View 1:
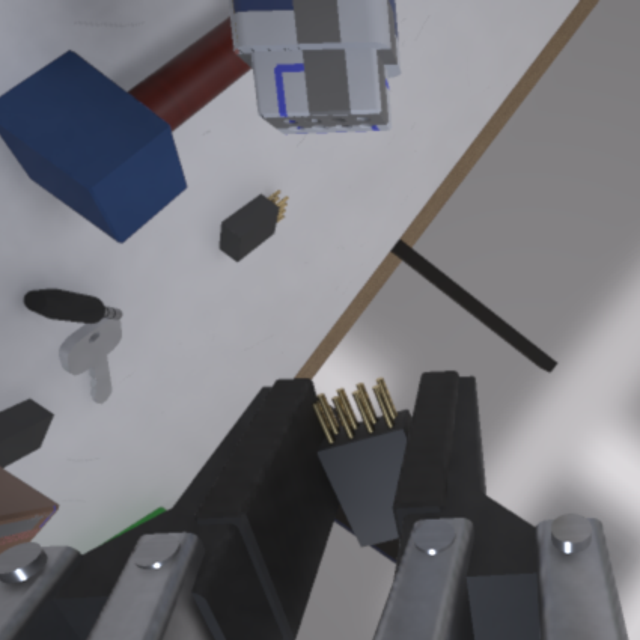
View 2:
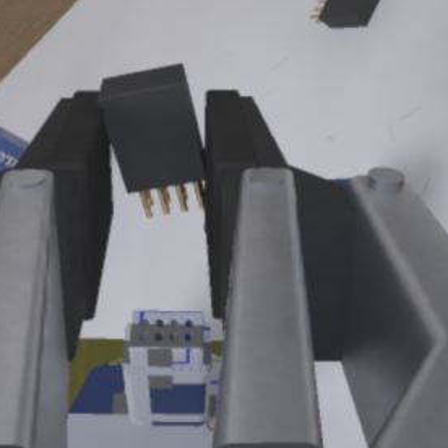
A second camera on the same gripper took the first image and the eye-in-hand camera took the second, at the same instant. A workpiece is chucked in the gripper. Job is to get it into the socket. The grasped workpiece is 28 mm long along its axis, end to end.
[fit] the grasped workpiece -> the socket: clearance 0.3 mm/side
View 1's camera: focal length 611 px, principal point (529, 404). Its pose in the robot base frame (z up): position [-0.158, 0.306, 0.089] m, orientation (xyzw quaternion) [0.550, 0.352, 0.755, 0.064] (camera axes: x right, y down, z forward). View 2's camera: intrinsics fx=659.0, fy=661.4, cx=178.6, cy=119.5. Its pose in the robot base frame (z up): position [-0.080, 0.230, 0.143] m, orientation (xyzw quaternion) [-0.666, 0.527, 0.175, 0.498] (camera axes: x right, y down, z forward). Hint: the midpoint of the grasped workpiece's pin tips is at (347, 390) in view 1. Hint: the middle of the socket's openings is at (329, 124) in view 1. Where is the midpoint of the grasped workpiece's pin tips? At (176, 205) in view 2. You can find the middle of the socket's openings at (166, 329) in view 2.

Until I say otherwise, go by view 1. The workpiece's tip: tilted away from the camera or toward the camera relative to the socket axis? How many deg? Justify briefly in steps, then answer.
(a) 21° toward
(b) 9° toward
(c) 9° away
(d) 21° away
If it were straight, the workpiece would be seen about 98° from end-on
It's seen about 107° from end-on
Its back end leans 107 - 98 = 9° away from the camera, so its tip points toward the camera
So: b
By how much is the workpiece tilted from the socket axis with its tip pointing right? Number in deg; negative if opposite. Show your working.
Tip at (347, 390)
20 mm back along its center line: (389, 489)
If it were straight, that would be at (359, 505)
The difference has a component of 31.7 px right
At about 5.89 px/mm, that's 31.7 / 5.89 = 5.4 mm
Its back end leans asin(5.4 / 20) = 16° that way, so its tip points left
So: -16
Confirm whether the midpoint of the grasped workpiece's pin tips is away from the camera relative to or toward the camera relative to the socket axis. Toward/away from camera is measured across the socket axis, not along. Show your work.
View 1: tip at (347, 390), socket at (329, 124)
View 2: tip at (176, 205), socket at (166, 329)
Let g be the gap along the axis, d the offset away from view 1's camera, and s the offset to the right in view 1
s ≈ -1.3 mm
In view 1 it looks 40.3 mm out along the axis: 0.97 g + 0.25 d = 40.3
In view 2 it looks 22.9 mm out along the axis: 0.48 g + 0.84 d + 0.27 s = 22.9
Solving: g = 40.4 mm, d = 4.6 mm
So: away
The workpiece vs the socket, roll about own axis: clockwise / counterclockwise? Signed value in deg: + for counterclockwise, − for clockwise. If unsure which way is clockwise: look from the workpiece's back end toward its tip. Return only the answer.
1
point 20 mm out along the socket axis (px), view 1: (342, 263)
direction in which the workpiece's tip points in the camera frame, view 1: [-0.26, -0.88, -0.40]
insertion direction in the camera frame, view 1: [-0.05, -0.98, -0.18]
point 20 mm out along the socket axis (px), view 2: (165, 282)
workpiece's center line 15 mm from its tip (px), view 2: (158, 141)
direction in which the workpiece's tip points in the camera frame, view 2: [0.22, 0.84, 0.49]
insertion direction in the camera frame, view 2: [0.00, 0.72, 0.70]
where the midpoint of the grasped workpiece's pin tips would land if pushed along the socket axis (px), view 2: (177, 312)
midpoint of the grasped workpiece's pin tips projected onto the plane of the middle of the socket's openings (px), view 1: (321, 132)
